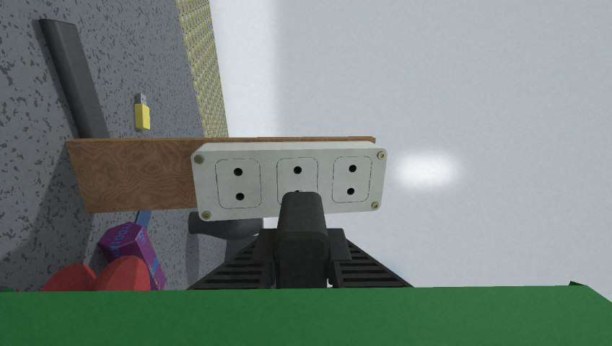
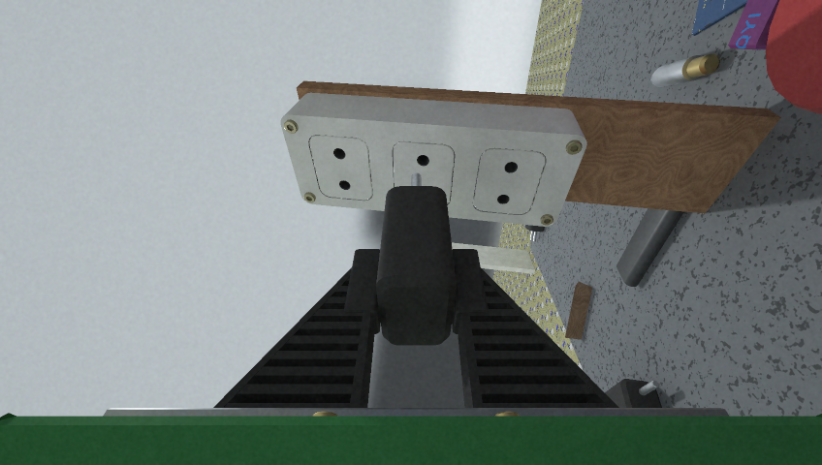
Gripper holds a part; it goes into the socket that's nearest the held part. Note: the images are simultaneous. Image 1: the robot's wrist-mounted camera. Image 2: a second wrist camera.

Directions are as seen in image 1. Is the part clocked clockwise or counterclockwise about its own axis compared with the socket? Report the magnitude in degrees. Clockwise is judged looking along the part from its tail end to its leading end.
1° counterclockwise

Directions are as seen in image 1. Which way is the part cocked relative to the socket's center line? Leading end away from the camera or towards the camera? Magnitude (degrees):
2° away

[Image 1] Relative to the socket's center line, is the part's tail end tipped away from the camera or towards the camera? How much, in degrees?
2° towards

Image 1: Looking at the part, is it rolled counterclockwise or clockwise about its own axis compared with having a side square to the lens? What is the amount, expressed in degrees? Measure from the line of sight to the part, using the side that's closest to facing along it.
0°

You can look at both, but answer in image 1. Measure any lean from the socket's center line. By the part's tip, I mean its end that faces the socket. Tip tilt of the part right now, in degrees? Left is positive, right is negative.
-8°

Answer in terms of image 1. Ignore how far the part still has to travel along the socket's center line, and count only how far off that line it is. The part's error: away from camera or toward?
Away from the camera.

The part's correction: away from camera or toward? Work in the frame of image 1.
Toward the camera.
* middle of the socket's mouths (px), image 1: [297, 182]
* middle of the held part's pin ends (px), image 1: [301, 205]
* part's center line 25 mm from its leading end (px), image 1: [301, 225]
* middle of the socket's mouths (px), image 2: [422, 176]
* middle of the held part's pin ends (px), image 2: [416, 194]
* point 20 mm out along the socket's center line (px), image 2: [417, 200]
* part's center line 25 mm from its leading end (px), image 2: [416, 233]
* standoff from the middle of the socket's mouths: 25.0 mm
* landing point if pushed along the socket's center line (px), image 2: [423, 165]
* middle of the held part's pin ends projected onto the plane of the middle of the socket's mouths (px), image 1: [297, 190]
